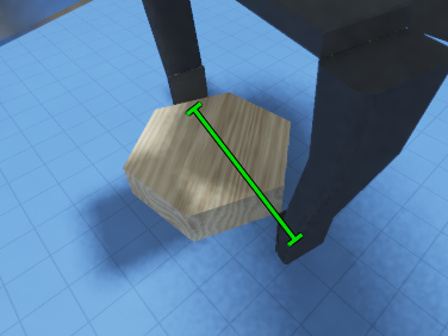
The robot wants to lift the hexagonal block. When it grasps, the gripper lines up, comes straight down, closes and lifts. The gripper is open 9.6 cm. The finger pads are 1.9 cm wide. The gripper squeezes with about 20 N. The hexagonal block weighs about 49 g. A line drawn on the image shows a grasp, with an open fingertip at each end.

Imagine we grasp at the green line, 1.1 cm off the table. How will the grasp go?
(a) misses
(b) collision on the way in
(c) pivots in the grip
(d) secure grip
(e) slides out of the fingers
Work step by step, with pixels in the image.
Open fingertips: (193, 108) and (295, 239)
Way in: clear.
The fingers overlap it by 0.8 cm from their tips.
Width at the pads: 7.4 cm
Once gripped, the pads press on it about 5° from head-on.
Weight: about 49 g
Center of mass: (213, 156), 0.7 cm horizontally from the middle of where it's gripped
The pads can hold that.
Answer: d
